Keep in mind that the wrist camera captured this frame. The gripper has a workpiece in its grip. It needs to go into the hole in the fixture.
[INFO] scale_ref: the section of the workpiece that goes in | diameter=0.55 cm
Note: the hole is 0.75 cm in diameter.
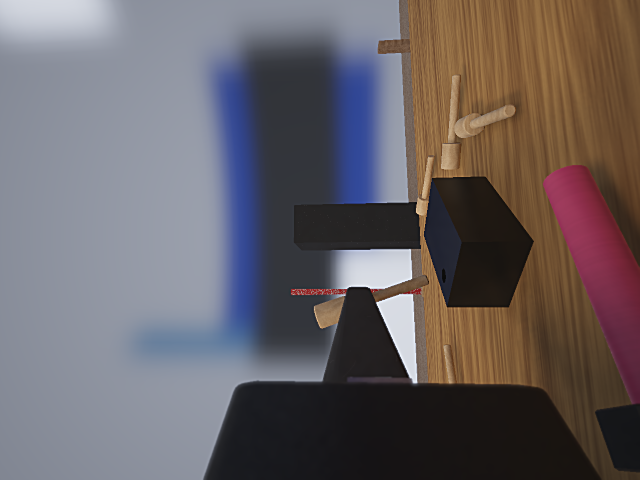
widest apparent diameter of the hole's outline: 14 px
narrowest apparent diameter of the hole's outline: 4 px
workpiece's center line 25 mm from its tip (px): [381, 295]
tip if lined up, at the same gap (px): [427, 275]
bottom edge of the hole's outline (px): [444, 283]
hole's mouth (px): [443, 275]
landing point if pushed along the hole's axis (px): [443, 279]
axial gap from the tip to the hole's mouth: 8 mm
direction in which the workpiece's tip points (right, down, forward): [0.94, -0.34, -0.05]
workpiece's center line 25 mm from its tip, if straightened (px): [378, 279]

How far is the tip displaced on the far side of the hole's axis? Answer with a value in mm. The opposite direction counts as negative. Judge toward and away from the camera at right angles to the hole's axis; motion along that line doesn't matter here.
0
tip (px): [427, 279]
